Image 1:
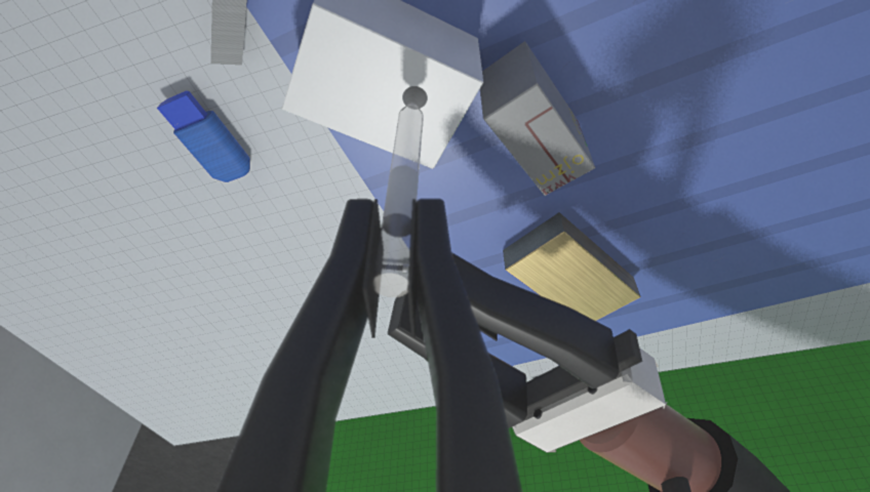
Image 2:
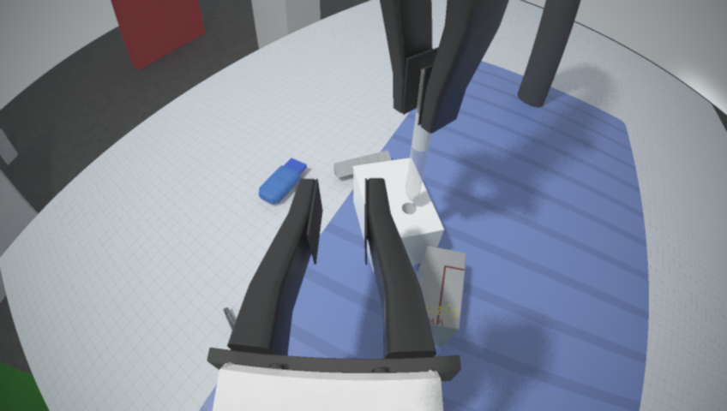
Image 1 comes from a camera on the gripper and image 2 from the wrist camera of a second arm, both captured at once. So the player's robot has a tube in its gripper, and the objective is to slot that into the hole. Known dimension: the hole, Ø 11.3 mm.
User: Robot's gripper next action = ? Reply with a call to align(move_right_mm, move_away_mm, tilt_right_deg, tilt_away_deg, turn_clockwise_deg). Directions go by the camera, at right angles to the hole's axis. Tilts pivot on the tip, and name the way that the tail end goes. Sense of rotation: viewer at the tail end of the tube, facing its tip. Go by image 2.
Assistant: align(-0.1, -1.4, 1, 0, 0)
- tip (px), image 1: (412, 105)
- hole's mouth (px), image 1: (414, 97)
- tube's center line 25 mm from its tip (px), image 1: (408, 137)
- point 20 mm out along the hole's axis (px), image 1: (413, 121)
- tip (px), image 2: (411, 199)
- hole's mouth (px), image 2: (409, 208)
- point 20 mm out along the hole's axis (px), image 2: (412, 190)
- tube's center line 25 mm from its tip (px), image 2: (415, 175)
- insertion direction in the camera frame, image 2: [-0.03, 0.61, 0.79]
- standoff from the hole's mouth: 9 mm
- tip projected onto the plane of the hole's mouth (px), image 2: (409, 206)
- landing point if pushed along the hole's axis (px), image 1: (413, 95)
